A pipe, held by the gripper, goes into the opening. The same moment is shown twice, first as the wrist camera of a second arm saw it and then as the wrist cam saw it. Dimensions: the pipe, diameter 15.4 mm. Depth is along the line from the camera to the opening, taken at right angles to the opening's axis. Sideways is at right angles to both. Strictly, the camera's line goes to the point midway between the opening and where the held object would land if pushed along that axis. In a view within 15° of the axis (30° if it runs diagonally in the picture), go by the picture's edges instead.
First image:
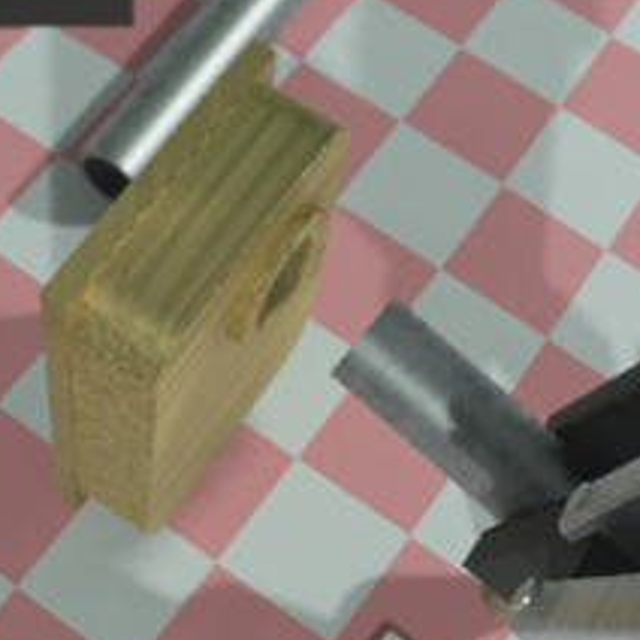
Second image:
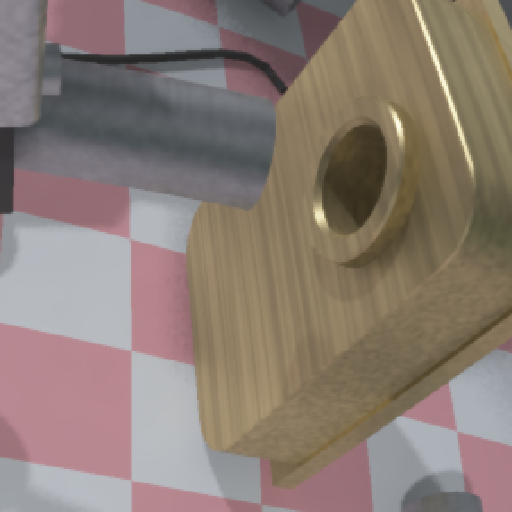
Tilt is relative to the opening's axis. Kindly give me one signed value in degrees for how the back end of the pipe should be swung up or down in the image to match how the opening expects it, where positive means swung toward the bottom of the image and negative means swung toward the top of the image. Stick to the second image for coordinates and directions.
-4°
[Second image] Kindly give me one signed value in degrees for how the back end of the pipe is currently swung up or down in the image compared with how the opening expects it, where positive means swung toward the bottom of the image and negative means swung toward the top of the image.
+4°
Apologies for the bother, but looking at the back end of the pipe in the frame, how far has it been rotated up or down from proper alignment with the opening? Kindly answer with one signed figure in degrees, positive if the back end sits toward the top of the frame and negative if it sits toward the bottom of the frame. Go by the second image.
-4°
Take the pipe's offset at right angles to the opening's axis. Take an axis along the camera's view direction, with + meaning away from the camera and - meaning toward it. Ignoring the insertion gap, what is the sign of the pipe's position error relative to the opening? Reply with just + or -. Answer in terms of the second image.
+
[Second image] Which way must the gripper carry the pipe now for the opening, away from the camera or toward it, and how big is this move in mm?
Toward the camera, 1.3 mm.
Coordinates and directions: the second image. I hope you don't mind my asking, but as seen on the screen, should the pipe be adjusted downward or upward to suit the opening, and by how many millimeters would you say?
Upward, 0.7 mm
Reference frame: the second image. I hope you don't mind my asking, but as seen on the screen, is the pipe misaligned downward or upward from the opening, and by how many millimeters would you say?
Downward, 0.7 mm
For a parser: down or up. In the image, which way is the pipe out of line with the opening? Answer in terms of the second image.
down
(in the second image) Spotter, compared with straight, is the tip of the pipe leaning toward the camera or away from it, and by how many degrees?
Toward the camera, 11°
